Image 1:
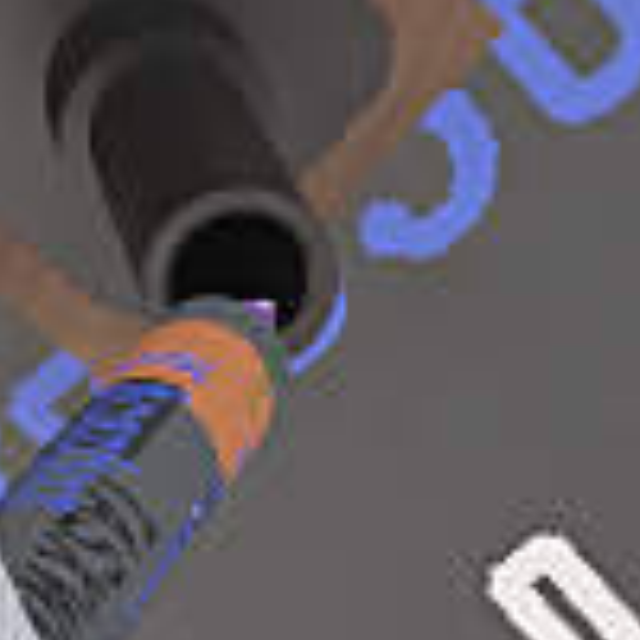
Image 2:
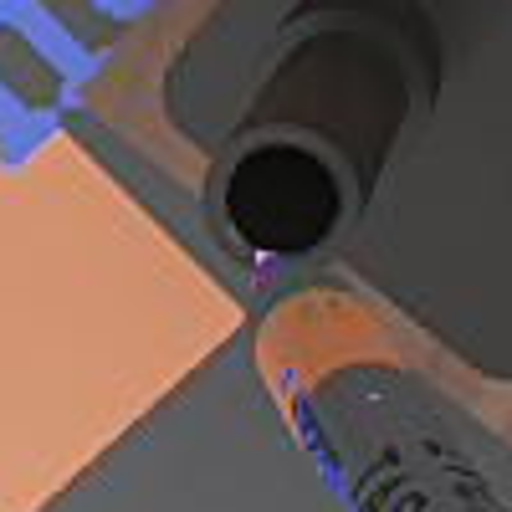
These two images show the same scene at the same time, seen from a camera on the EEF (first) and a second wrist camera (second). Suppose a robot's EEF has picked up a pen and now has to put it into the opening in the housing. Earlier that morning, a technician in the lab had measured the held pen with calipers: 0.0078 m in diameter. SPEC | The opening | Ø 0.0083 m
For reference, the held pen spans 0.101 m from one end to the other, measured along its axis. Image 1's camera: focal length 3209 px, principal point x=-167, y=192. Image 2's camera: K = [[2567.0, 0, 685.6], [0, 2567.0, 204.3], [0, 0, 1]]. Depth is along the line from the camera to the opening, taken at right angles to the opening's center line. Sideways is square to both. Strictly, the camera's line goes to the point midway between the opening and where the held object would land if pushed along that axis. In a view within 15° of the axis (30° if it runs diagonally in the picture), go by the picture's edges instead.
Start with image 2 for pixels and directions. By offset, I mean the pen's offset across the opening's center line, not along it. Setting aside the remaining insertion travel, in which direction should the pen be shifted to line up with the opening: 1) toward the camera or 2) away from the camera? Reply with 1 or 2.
1
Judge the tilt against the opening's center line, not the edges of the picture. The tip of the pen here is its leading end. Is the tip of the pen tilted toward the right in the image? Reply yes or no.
no
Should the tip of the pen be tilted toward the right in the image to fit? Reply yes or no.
yes
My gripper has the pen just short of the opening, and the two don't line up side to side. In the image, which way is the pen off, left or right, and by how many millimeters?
Right, 0.7 mm
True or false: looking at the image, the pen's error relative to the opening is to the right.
True
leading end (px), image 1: x=265, y=307
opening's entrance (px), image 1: x=241, y=283
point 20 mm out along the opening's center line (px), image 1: x=291, y=387
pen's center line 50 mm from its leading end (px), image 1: x=49, y=579
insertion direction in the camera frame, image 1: [-0.01, -0.25, 0.97]
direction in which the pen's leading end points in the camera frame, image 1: [0.31, -0.20, 0.93]
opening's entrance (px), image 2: x=280, y=202
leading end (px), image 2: x=262, y=256
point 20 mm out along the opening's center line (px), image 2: x=238, y=278
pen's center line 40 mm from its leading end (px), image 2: x=390, y=467
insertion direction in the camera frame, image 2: [-0.01, -0.25, 0.97]
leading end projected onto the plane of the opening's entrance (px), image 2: x=281, y=220
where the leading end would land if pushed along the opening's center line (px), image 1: x=242, y=260
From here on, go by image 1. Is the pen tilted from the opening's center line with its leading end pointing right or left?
right
